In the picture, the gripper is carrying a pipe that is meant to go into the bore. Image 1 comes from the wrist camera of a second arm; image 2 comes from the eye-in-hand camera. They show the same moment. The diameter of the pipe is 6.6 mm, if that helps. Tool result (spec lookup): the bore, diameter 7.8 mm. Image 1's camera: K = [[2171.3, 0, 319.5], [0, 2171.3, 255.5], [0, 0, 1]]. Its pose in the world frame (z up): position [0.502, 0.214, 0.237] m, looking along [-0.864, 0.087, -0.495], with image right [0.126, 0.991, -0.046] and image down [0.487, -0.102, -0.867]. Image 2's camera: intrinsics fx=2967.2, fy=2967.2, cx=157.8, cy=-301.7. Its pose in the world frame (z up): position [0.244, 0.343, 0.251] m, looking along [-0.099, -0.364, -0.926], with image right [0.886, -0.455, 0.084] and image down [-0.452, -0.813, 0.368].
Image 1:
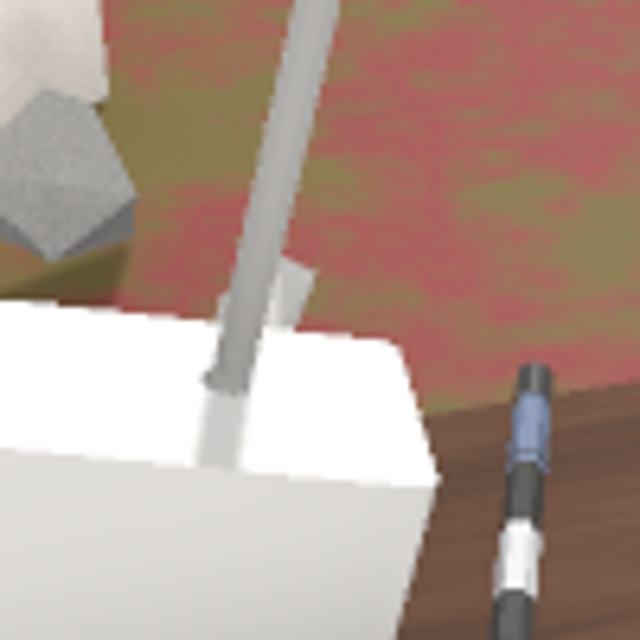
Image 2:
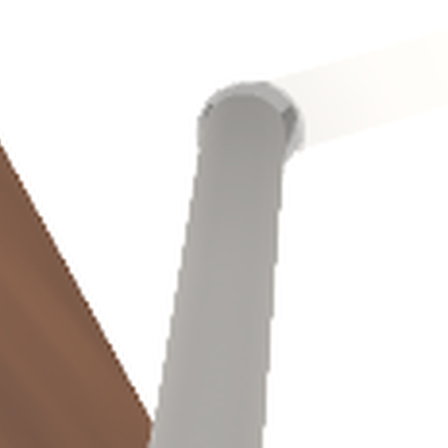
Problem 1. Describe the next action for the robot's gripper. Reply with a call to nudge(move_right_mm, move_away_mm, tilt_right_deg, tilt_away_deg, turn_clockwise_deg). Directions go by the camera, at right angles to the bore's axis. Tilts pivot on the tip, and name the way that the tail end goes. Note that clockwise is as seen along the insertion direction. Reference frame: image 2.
nudge(0.5, 0.5, 2, 0, 0)
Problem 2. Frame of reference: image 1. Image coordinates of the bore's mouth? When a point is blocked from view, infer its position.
[226, 380]
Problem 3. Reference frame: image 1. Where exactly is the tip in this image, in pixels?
[232, 368]
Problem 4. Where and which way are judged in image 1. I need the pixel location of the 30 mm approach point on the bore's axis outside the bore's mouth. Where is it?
[261, 215]
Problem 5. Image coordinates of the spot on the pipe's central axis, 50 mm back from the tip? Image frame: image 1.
[299, 80]
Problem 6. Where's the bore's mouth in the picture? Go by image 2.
[250, 132]
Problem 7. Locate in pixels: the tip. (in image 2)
[243, 134]
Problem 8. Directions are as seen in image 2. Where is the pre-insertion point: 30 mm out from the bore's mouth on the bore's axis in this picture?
[250, 265]
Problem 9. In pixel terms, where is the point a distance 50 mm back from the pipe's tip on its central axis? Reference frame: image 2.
[214, 379]
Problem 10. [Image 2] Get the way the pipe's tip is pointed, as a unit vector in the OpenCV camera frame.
[0.06, -0.15, 0.99]
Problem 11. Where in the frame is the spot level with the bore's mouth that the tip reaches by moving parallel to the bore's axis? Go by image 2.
[243, 126]
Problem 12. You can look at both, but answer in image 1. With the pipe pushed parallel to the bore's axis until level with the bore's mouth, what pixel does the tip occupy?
[230, 380]
